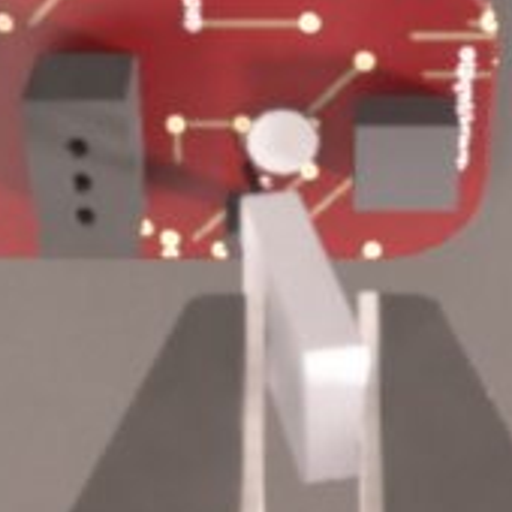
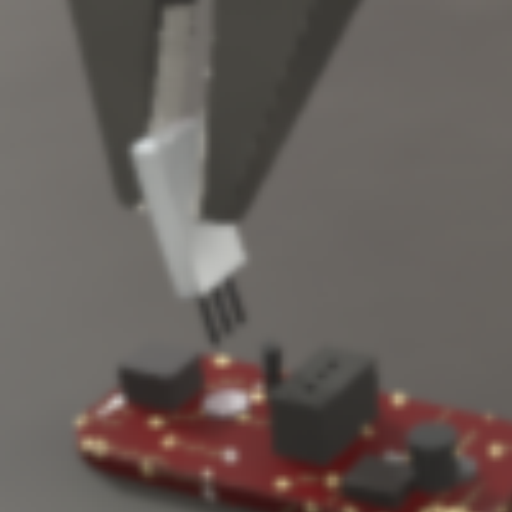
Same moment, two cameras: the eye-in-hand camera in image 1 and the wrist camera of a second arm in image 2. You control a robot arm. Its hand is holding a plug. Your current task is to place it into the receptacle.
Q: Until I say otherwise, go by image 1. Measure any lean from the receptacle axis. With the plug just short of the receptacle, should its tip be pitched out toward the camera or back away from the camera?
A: Out toward the camera
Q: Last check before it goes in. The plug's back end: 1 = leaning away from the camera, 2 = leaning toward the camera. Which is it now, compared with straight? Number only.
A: 2
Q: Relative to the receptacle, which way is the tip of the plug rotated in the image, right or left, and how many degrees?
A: Left, 12.4 degrees
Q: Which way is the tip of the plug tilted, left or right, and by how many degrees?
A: Left, 12.4 degrees
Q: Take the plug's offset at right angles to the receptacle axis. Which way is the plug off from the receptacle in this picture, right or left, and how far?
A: Right, 14.9 mm
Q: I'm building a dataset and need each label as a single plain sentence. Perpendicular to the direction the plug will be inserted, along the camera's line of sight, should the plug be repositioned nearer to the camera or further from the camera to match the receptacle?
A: It should be repositioned further from the camera.
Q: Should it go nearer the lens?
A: No
